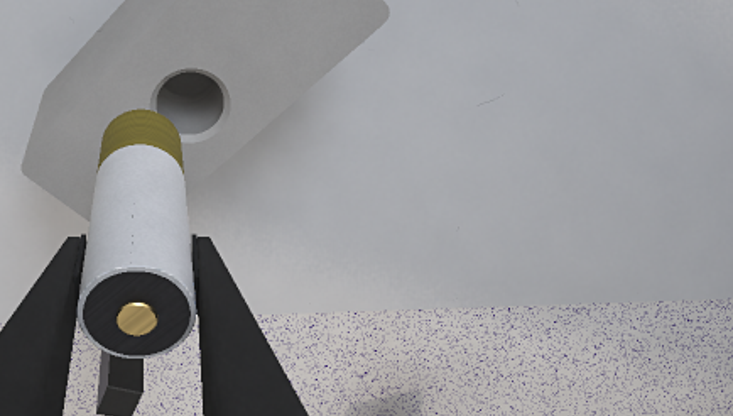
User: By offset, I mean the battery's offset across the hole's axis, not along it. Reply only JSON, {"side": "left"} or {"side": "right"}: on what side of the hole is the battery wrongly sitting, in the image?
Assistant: {"side": "left"}

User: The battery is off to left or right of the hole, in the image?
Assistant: Left

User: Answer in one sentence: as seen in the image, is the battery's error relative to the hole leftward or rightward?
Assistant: Its error is leftward.

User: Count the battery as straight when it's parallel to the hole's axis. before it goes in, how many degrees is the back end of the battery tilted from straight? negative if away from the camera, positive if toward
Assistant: +5°

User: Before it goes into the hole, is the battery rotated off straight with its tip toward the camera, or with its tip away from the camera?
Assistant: It's rotated with its tip away from the camera.

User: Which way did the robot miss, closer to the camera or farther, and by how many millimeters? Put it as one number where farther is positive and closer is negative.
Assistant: -7.1 mm

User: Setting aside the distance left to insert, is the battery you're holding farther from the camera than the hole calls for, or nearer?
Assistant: Nearer

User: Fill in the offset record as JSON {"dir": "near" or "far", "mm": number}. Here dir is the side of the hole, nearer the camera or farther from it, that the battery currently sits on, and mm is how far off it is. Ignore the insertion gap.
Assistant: {"dir": "near", "mm": 7.1}
